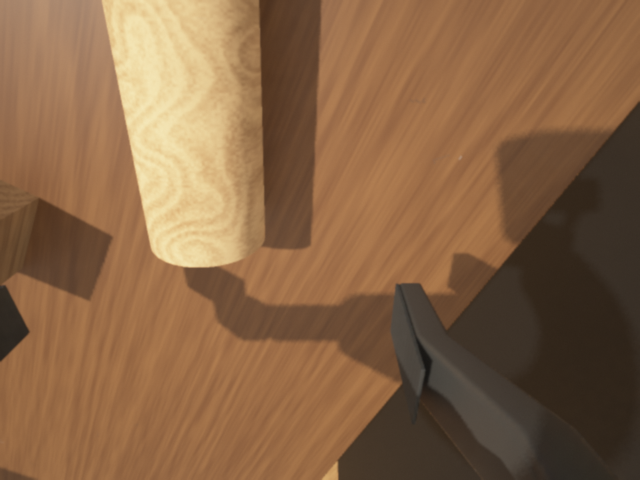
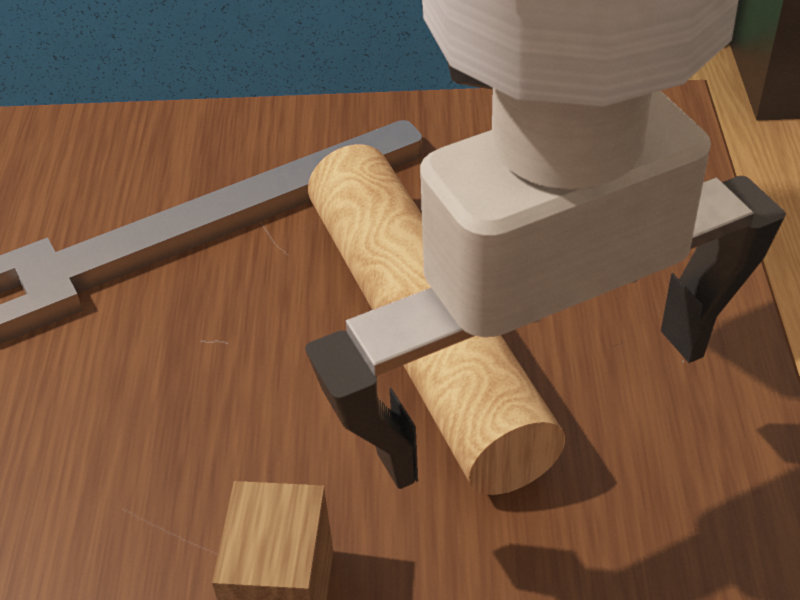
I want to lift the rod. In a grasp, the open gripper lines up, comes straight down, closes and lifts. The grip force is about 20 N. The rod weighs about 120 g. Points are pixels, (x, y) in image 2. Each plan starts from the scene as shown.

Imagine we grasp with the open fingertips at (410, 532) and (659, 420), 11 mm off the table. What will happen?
It's held firmly, and lifts cleanly.

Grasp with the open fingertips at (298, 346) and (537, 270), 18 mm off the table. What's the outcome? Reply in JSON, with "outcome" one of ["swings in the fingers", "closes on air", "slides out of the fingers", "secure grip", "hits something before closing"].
{"outcome": "secure grip"}

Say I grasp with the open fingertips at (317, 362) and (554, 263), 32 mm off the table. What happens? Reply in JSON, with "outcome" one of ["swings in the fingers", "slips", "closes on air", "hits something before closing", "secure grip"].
{"outcome": "slips"}

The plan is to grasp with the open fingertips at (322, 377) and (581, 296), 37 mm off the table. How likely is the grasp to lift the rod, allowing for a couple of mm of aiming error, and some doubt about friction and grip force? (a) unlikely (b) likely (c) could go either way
a

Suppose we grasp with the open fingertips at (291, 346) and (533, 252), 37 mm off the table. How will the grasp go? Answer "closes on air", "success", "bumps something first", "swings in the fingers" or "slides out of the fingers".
slides out of the fingers

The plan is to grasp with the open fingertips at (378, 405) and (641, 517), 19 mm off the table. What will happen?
It slips out as the fingers close.
